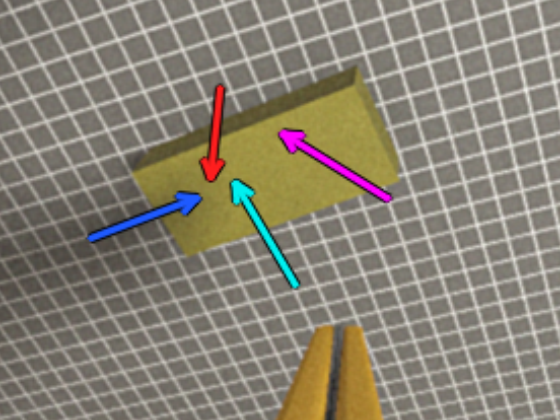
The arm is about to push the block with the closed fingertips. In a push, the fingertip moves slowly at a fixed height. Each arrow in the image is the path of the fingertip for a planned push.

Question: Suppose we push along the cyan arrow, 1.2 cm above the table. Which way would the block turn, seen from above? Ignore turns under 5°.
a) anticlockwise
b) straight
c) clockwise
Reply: c

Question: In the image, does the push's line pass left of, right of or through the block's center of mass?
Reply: Left of it

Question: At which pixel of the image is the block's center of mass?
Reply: (269, 163)
